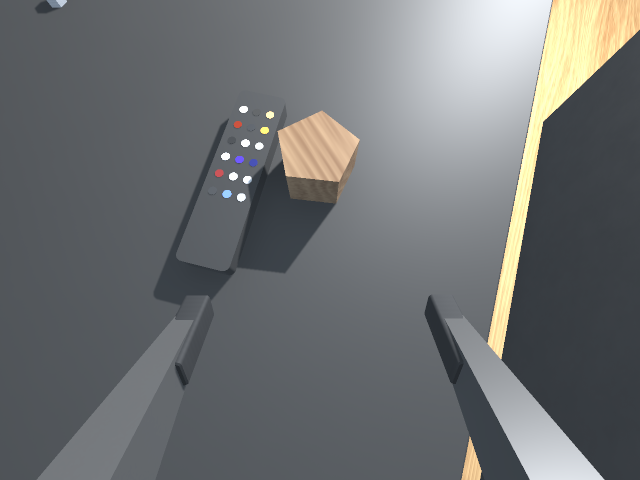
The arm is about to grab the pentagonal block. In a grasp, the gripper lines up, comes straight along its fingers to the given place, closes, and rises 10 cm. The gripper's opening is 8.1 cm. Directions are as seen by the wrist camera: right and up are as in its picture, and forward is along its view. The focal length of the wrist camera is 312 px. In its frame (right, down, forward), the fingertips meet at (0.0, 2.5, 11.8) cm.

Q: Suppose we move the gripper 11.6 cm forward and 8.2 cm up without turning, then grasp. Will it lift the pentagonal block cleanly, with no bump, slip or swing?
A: Yes.
